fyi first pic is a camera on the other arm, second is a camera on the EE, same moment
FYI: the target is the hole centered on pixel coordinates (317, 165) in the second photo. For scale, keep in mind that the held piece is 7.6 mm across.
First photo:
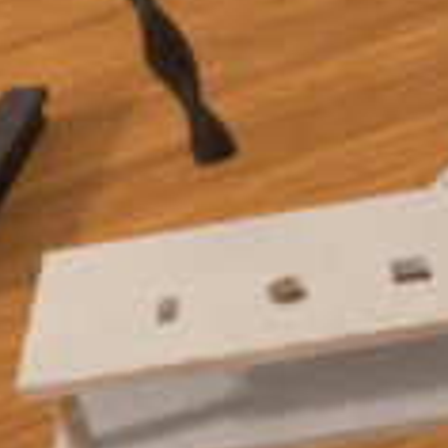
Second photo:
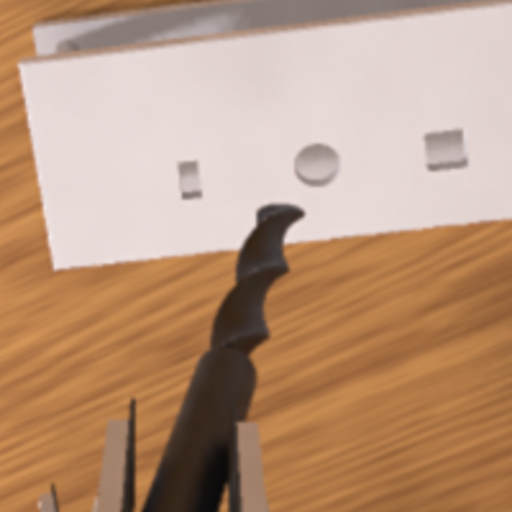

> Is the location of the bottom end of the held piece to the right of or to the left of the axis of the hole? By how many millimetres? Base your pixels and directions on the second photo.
7.1 mm left
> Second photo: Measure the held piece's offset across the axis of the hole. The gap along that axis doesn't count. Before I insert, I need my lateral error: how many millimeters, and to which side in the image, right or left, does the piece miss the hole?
7.1 mm, left
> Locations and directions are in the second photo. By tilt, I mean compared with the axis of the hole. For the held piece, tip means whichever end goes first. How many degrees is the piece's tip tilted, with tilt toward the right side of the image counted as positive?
11°
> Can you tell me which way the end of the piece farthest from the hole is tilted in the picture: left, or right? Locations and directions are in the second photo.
Left
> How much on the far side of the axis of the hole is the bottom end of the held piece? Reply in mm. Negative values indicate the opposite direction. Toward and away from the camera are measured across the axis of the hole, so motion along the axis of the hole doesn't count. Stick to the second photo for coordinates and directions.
-4.2
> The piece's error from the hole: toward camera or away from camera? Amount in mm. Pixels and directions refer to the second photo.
Toward camera, 4.2 mm.
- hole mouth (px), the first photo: x=289, y=290
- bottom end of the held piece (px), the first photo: x=218, y=158
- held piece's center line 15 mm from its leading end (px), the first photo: x=183, y=85
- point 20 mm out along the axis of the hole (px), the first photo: x=268, y=197
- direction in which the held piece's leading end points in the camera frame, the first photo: [0.37, 0.81, 0.45]
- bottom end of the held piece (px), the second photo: x=280, y=213
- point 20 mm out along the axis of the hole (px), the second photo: x=327, y=212
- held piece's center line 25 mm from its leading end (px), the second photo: x=255, y=288
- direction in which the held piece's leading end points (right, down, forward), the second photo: [0.23, -0.28, 0.93]
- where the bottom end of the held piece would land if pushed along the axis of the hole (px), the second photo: x=271, y=149
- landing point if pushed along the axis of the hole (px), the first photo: x=247, y=283
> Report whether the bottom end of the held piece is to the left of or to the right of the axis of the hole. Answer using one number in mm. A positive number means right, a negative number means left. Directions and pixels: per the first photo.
-6.9
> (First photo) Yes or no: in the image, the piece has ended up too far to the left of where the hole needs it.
Yes
